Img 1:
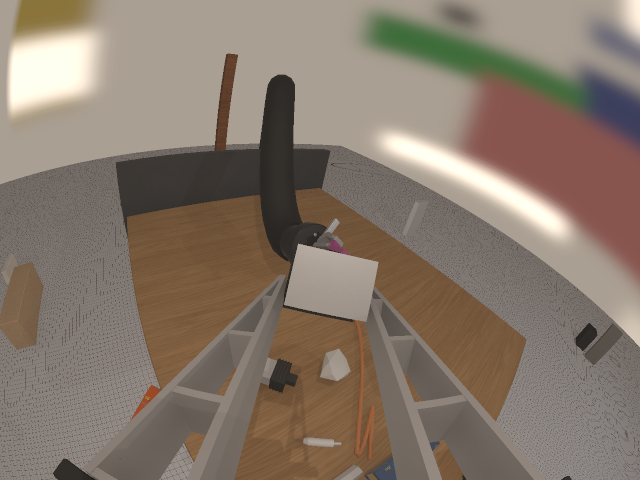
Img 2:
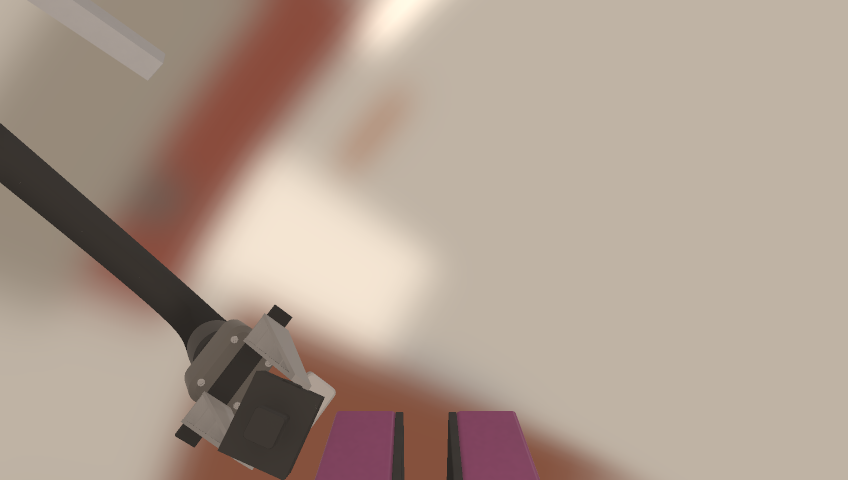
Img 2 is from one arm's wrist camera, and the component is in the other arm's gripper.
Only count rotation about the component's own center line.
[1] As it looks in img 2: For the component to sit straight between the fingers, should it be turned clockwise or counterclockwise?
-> clockwise

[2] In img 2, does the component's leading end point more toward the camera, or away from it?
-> toward
